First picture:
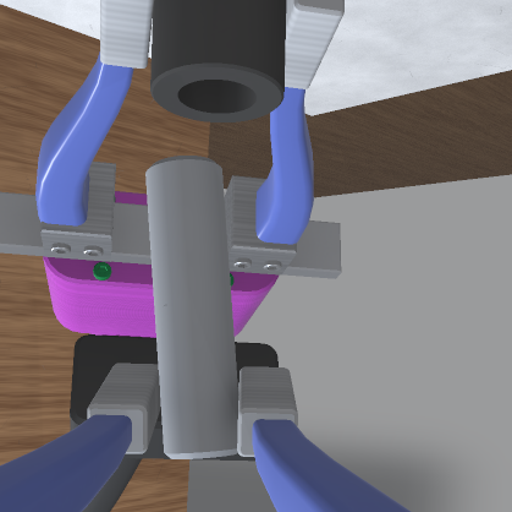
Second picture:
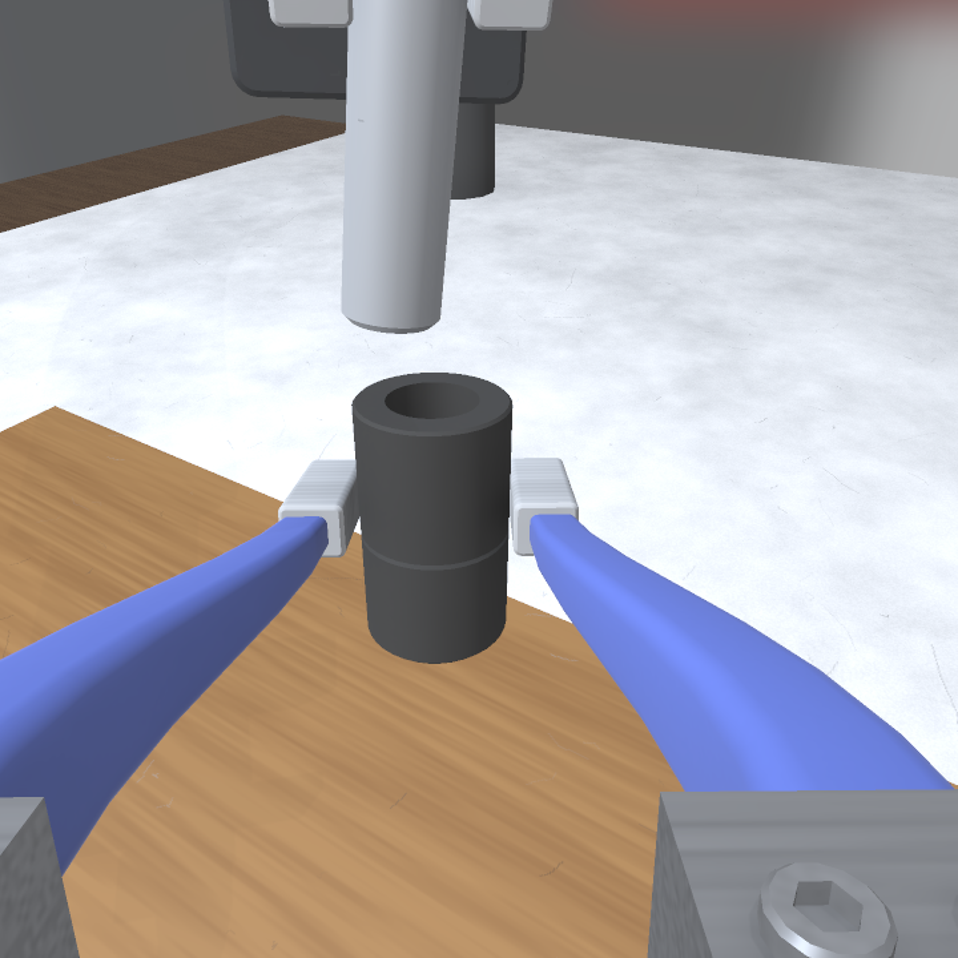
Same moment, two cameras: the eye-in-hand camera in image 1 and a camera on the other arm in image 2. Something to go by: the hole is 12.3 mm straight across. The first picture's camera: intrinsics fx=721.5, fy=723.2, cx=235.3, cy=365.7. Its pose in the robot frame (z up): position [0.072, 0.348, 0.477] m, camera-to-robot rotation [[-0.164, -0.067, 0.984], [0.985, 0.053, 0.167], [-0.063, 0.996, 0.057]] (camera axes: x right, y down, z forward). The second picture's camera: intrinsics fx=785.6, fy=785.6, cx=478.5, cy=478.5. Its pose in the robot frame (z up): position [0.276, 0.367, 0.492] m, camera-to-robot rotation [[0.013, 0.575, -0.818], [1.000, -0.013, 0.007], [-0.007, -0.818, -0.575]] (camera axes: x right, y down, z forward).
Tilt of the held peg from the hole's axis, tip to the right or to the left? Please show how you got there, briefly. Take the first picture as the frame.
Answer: Tip at (183, 166)
30 mm back along its center line: (197, 358)
If it were straight, that would be at (177, 359)
The difference has a component of 19.3 px to the right
At about 6.53 px/mm, that's 19.3 / 6.53 = 3.0 mm
Its rear end leans asin(3.0 / 30) = 6° that way, so its tip points to the left
=> Left
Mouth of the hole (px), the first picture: (217, 97)
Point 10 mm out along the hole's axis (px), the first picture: (215, 160)
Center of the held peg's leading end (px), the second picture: (390, 320)
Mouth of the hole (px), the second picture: (432, 399)
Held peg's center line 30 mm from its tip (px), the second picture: (406, 38)
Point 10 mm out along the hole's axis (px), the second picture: (430, 324)
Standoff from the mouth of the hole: 10.9 mm
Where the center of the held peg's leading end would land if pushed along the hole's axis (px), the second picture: (394, 403)
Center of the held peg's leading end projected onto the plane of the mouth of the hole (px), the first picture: (185, 98)
